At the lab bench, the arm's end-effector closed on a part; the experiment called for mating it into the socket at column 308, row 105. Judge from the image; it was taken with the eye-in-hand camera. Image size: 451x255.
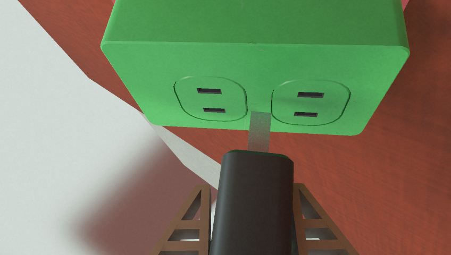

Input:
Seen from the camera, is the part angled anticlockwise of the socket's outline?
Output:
No

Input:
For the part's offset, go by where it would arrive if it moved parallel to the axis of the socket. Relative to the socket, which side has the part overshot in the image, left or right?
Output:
Left

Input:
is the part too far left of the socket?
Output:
yes
